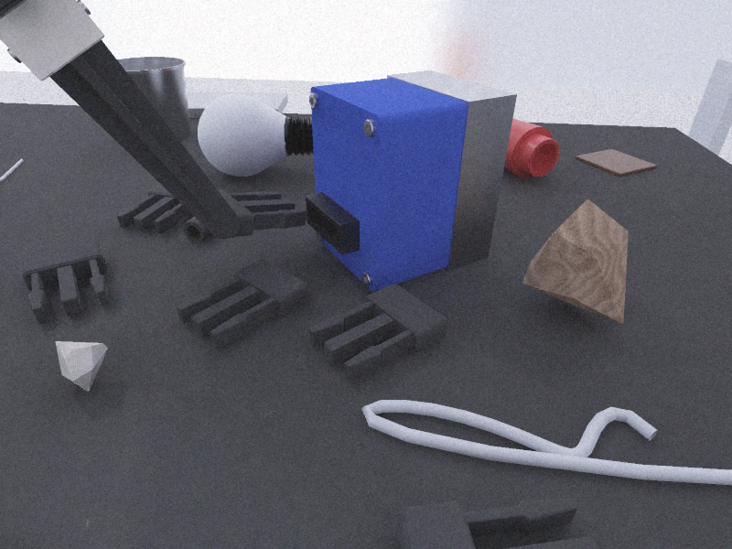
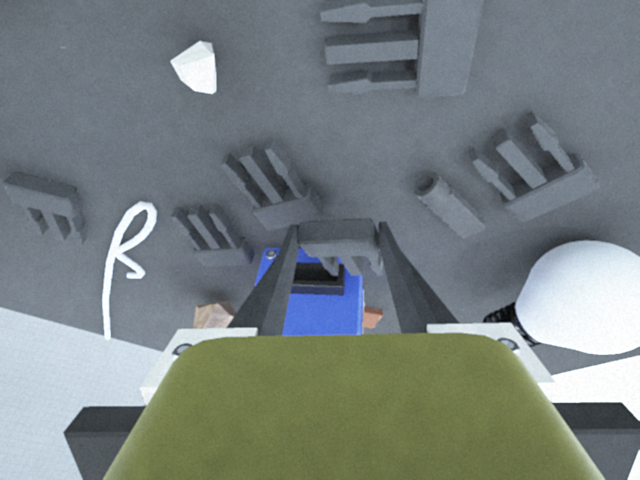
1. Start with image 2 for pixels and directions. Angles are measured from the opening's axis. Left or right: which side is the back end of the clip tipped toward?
Left

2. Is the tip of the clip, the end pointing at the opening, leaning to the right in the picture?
Yes

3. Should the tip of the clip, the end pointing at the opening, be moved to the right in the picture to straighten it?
No

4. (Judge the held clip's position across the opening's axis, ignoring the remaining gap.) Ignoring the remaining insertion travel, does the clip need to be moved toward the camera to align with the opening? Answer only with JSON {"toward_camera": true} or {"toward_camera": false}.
{"toward_camera": false}

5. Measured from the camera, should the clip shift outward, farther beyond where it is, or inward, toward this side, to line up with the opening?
Outward

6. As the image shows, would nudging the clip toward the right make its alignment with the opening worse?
Yes

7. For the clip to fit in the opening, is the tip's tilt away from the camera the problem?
Yes

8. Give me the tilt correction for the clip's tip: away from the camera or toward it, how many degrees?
Toward the camera, 12°

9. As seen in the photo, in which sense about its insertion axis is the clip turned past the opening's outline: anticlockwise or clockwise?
clockwise

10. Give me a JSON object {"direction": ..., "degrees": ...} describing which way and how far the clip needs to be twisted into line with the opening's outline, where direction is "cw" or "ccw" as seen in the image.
{"direction": "ccw", "degrees": 2}

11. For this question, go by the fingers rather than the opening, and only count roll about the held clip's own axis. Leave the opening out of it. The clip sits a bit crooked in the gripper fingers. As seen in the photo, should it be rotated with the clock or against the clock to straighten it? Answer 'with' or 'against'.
against

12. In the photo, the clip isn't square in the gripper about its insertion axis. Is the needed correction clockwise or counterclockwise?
Counterclockwise
